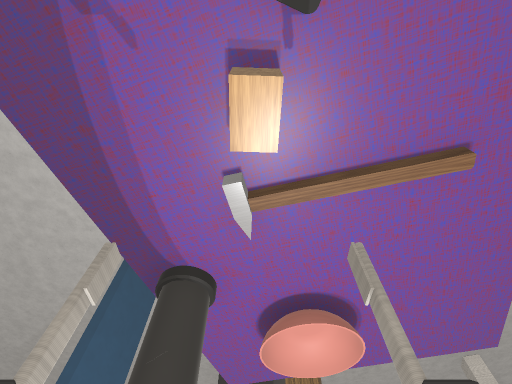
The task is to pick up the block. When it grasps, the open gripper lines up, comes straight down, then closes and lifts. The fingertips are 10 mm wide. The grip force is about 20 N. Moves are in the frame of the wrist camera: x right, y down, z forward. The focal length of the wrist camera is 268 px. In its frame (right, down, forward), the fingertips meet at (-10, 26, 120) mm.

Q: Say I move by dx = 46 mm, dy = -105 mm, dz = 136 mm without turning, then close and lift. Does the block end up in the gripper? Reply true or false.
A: false

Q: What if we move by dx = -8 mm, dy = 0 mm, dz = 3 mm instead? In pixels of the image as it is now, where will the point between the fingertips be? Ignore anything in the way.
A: (217, 248)

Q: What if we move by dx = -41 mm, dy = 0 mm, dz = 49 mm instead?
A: (175, 233)
